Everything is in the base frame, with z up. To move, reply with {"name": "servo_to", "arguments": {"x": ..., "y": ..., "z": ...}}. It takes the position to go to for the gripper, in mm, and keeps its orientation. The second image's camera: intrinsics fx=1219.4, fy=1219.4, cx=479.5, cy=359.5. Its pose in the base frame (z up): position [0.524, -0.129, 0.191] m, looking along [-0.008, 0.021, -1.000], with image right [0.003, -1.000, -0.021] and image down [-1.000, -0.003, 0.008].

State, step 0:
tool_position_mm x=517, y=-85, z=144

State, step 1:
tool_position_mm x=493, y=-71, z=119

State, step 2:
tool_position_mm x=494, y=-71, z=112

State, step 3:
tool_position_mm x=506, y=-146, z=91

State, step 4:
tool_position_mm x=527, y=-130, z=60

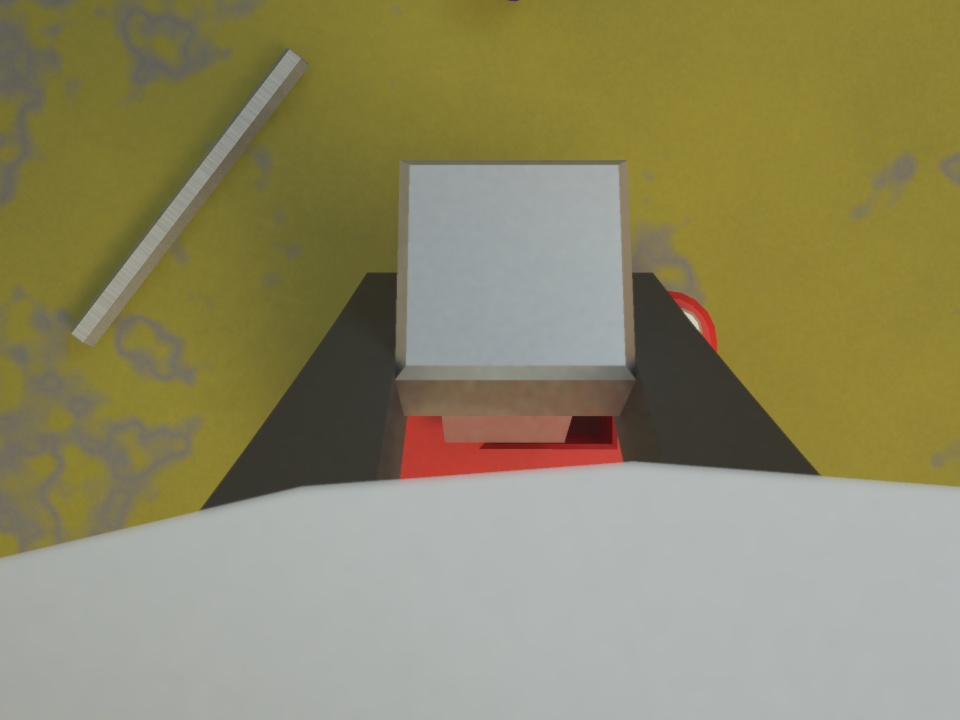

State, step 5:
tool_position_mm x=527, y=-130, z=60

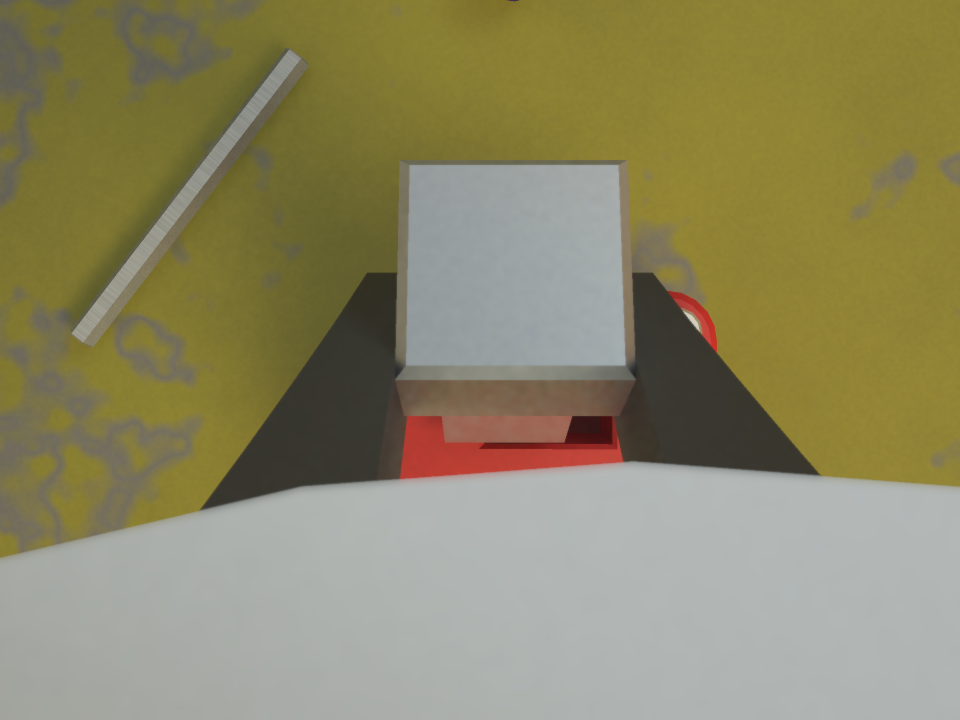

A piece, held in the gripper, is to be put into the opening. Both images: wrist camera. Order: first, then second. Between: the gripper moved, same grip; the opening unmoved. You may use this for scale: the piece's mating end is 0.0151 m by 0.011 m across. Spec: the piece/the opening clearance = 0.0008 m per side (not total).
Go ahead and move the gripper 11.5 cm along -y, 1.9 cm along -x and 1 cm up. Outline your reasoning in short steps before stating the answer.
Now at x=527, y=-130, z=60
Move by x=-19, y=-115, z=10
x: 527 - 19 = 508
y: -130 - 115 = -245
z: 60 + 10 = 70
Answer: {"name": "servo_to", "arguments": {"x": 508, "y": -245, "z": 70}}
